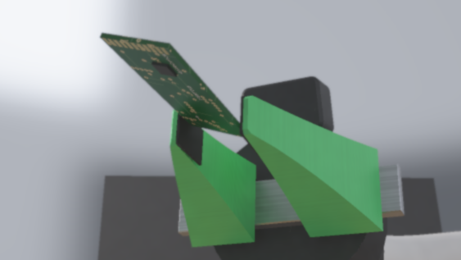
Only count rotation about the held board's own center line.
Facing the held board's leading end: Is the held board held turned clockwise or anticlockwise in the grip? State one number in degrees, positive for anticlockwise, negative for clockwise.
-21.3
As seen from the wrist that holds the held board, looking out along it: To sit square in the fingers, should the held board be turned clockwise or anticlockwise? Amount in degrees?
21.3° clockwise
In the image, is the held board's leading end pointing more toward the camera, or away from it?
Toward
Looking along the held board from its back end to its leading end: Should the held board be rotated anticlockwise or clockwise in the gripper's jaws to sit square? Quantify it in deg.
21.3° clockwise
